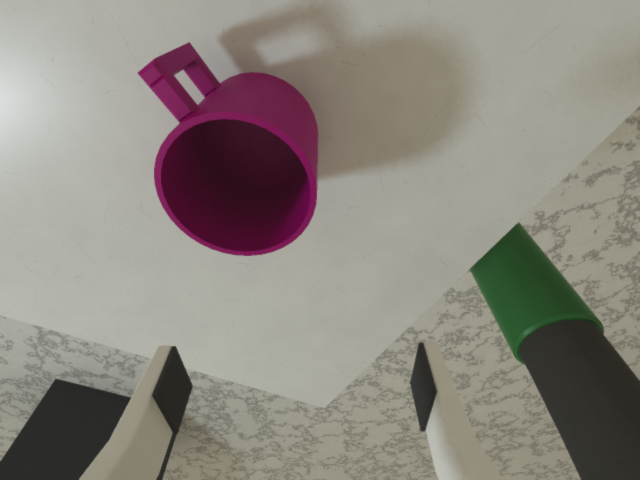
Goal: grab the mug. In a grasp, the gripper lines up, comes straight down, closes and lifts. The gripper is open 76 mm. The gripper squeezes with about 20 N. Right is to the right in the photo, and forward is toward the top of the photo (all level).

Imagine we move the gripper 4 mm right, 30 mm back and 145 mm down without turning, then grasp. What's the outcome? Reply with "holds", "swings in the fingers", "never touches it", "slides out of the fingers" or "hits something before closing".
hits something before closing

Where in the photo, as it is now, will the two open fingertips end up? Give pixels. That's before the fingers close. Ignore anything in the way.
[262, 212] and [369, 209]

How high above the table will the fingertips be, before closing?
41 mm

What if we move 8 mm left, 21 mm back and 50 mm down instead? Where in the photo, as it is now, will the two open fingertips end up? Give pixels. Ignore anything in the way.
[210, 300] and [368, 298]

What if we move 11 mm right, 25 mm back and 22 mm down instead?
[240, 356] and [419, 353]
